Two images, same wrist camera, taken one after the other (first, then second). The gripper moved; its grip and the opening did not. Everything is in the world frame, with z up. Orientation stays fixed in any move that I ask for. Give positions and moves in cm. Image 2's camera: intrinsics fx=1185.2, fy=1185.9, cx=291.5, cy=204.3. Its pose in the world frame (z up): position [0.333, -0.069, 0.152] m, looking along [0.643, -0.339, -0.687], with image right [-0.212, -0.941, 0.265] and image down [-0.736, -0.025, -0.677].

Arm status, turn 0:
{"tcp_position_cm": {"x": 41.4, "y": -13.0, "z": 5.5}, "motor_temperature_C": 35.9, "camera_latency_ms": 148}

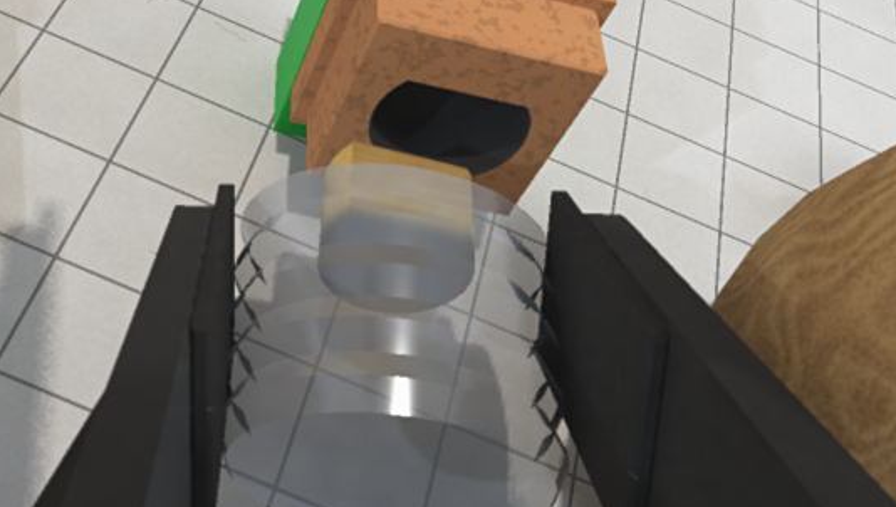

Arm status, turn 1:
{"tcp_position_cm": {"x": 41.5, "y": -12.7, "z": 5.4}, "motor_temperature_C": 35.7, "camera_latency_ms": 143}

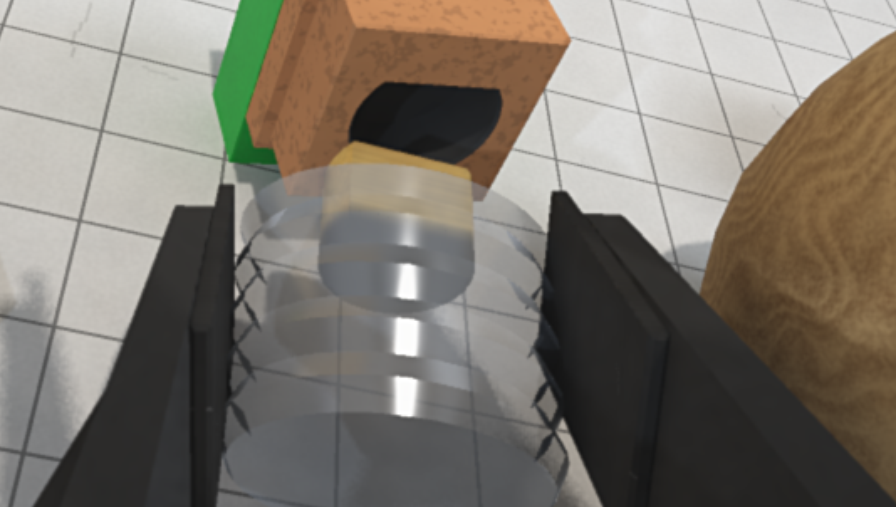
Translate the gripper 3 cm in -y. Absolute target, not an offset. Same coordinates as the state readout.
{"x": 41.5, "y": -15.7, "z": 5.4}
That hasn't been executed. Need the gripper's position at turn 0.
{"x": 41.4, "y": -13.0, "z": 5.5}
